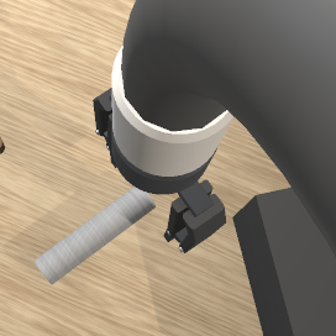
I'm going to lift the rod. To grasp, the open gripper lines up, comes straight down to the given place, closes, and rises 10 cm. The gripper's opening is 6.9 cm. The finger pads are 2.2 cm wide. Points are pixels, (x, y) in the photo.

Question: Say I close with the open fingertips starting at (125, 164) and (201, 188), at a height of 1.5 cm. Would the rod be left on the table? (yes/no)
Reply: yes
